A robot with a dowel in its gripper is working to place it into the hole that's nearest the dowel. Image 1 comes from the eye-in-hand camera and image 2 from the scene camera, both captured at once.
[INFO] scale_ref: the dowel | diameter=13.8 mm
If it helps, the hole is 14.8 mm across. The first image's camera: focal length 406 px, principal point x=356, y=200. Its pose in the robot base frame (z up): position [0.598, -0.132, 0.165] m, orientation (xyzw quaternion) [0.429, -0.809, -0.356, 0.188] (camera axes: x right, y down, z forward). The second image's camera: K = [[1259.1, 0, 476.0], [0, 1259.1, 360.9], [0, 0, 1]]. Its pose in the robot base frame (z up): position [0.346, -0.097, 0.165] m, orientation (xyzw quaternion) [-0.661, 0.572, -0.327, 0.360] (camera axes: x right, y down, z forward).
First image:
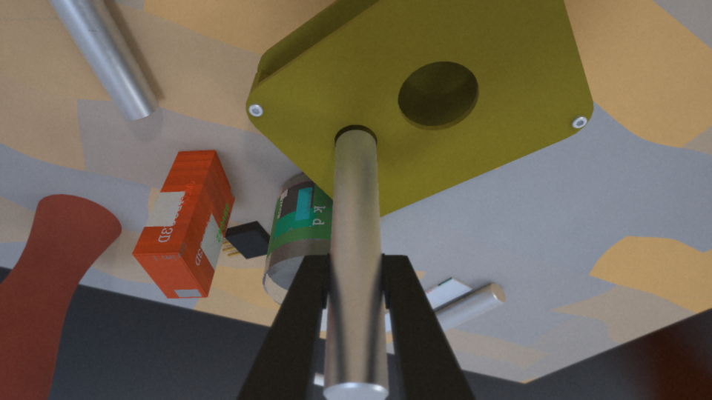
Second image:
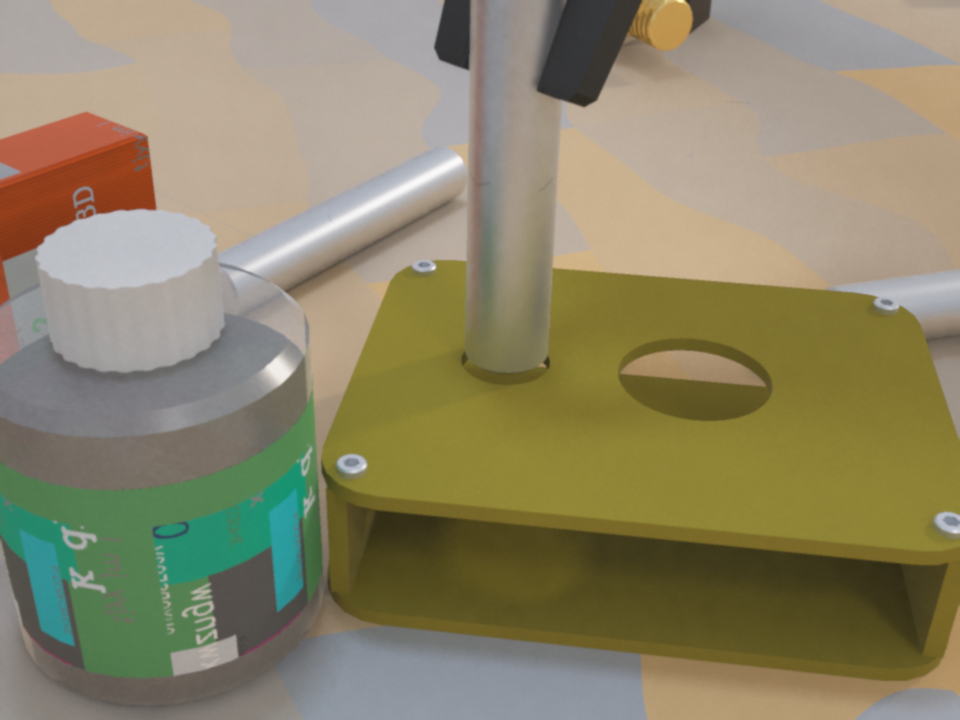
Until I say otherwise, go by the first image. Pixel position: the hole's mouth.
x=355, y=141
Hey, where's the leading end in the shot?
x=355, y=144
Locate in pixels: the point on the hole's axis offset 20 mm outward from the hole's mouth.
x=355, y=182
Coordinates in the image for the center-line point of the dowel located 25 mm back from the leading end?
x=355, y=198
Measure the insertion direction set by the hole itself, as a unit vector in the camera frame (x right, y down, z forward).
[0.00, -0.74, 0.68]
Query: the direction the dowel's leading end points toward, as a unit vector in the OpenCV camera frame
[0.00, -0.74, 0.67]
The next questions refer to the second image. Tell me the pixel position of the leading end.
x=506, y=353
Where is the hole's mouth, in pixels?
x=505, y=360
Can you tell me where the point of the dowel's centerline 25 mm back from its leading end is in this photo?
x=511, y=217
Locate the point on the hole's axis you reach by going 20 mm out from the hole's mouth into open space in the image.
x=509, y=253
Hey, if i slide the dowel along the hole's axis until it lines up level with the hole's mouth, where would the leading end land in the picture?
x=505, y=361
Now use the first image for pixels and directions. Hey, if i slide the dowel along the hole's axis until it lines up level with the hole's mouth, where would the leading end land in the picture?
x=356, y=142
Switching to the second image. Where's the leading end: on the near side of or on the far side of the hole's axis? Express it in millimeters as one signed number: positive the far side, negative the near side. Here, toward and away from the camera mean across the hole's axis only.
0
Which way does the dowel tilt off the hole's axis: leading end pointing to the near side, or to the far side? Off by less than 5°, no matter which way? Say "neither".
neither
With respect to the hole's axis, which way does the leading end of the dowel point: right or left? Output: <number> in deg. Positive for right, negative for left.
0
